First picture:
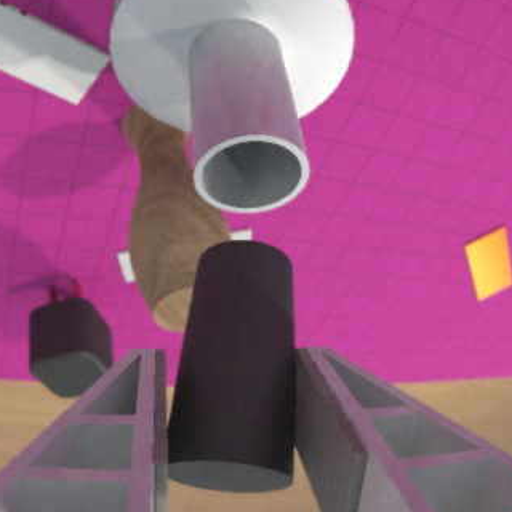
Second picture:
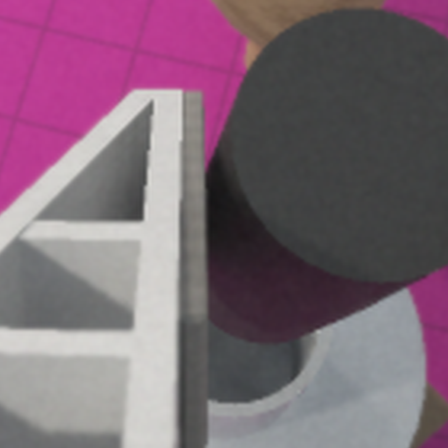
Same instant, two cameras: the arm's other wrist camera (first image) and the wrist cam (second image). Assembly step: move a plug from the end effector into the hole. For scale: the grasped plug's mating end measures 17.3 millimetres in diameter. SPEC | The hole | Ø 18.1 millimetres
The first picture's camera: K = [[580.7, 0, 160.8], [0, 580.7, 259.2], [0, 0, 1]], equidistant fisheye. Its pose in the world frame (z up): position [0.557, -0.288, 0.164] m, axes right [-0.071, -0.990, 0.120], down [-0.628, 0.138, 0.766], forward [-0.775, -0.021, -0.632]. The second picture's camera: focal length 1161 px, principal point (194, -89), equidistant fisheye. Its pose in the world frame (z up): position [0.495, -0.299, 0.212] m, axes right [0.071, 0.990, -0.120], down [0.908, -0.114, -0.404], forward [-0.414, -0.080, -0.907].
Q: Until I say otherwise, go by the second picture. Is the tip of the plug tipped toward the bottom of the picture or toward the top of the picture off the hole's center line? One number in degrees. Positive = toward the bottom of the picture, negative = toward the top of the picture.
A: 0
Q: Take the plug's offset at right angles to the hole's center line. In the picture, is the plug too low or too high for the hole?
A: It's too high in the picture.
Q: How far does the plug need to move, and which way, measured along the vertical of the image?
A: 2.4 mm toward the bottom
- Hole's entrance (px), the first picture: (251, 176)
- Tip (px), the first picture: (245, 268)
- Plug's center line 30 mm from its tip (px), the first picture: (229, 446)
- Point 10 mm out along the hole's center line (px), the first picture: (257, 221)
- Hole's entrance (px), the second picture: (233, 318)
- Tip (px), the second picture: (266, 259)
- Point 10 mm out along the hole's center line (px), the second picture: (236, 301)
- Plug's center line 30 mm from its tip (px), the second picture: (355, 161)
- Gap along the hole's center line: 17.8 mm
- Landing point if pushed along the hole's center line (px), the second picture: (256, 296)
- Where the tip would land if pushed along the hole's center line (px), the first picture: (237, 185)
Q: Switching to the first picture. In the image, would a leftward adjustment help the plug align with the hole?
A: No
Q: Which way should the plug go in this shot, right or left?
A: It should go right.
